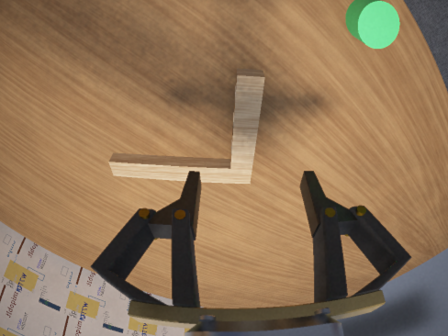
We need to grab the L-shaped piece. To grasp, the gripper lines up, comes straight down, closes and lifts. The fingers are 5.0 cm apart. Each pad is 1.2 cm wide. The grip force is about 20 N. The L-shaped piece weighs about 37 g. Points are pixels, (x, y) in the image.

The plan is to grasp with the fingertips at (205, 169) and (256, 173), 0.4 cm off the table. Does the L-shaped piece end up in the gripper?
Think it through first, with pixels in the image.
Way in: a finger hits the L-shaped piece at (204, 172).
Answer: No
